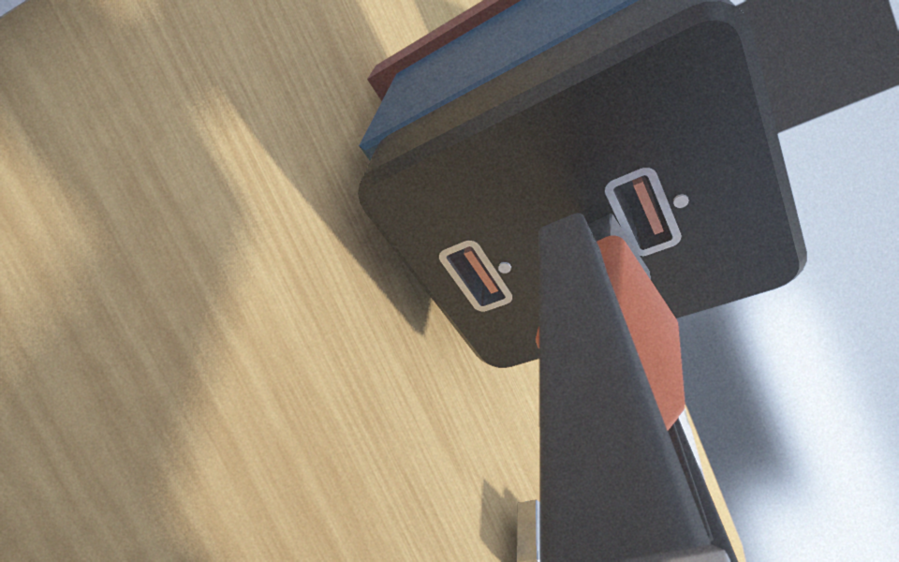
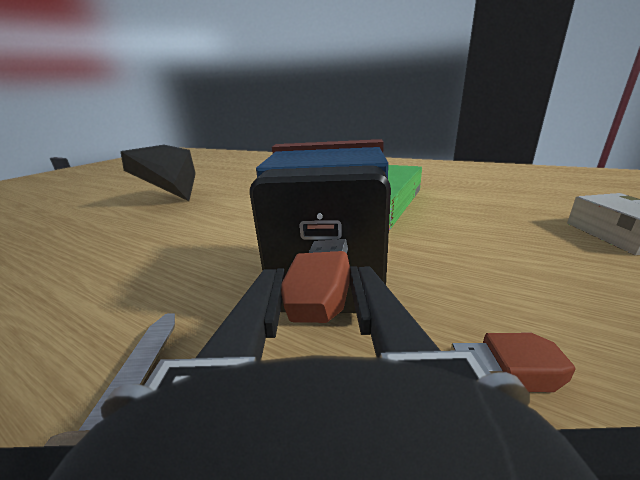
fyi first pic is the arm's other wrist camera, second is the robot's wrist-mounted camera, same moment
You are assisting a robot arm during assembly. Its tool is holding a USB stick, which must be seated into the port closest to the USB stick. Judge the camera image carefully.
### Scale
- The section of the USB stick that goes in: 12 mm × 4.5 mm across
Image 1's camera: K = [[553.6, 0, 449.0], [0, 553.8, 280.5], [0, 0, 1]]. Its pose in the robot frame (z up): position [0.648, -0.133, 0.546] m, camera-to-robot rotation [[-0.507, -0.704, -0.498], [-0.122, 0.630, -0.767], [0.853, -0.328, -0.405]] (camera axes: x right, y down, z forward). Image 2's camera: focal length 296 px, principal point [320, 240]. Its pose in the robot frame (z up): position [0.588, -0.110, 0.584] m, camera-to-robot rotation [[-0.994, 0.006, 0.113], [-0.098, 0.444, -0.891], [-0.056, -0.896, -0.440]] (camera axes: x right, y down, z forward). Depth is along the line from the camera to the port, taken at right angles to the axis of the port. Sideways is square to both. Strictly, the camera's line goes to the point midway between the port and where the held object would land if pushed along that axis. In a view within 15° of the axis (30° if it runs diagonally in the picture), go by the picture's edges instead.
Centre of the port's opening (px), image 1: [643, 214]
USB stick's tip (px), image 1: [618, 248]
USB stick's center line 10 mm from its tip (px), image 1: [615, 285]
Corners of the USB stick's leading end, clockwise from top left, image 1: [584, 225], [611, 212], [650, 272], [624, 283]
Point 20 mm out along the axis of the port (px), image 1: [669, 305]
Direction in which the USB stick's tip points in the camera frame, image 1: [0.27, -0.56, 0.78]
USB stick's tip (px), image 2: [330, 244]
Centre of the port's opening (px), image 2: [320, 230]
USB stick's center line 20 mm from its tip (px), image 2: [317, 280]
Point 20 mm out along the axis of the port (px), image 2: [315, 258]
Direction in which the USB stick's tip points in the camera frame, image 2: [0.23, -0.52, 0.82]
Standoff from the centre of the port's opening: 1.2 mm
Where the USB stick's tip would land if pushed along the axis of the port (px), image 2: [331, 243]
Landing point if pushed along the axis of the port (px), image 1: [617, 244]
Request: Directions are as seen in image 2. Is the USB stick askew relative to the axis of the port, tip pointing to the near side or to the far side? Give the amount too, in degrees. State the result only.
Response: Near side, 7°
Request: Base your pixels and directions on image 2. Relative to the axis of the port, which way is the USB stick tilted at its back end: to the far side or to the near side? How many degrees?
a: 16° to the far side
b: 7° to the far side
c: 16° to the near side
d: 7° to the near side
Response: b
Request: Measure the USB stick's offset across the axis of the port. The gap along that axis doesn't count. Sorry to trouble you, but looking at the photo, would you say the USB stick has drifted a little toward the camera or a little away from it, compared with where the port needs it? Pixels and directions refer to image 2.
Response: away
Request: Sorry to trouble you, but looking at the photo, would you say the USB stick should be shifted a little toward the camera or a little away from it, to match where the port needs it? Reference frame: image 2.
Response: toward
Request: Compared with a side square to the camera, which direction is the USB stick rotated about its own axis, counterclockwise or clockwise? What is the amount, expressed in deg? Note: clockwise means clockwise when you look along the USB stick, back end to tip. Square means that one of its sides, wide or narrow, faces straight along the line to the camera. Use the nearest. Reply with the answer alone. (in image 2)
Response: Counterclockwise, 28°
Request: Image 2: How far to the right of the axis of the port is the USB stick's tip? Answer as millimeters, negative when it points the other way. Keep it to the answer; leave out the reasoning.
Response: 4.4
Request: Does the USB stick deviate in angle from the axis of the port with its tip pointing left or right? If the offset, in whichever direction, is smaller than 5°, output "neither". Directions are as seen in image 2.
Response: Right
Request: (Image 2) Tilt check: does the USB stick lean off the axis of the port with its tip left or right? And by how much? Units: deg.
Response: Right, 7°
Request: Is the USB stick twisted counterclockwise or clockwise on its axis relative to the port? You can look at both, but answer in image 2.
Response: Counterclockwise
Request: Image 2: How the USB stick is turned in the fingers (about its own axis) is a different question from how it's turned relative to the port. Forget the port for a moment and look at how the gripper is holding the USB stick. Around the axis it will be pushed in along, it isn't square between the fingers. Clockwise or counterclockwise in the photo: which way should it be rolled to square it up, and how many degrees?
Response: clockwise, 12 degrees
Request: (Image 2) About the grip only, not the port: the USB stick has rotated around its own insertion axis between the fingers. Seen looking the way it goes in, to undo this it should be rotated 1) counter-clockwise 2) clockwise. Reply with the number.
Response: 2
